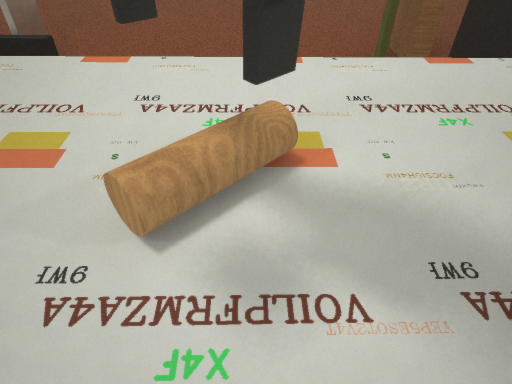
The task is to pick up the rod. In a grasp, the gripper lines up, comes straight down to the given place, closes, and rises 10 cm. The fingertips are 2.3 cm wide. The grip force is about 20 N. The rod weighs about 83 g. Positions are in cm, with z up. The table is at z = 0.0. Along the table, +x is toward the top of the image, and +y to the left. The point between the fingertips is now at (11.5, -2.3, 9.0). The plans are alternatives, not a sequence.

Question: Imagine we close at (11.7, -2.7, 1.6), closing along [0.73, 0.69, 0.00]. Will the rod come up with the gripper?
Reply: Yes.

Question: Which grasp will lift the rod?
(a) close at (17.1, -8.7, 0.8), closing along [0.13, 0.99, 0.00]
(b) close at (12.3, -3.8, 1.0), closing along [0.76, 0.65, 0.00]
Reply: (b)

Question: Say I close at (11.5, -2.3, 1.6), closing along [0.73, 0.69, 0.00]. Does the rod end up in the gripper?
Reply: Yes.

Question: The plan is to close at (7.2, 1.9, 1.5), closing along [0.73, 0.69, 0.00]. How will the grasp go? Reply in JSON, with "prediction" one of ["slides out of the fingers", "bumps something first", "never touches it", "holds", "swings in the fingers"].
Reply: {"prediction": "holds"}

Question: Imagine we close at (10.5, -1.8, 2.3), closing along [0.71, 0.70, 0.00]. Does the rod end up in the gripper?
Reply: Yes.

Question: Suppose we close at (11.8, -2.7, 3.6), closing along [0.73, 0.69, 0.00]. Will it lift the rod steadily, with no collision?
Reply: No.

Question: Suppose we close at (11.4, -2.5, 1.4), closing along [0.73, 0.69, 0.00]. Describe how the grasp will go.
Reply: It's held firmly, and lifts cleanly.
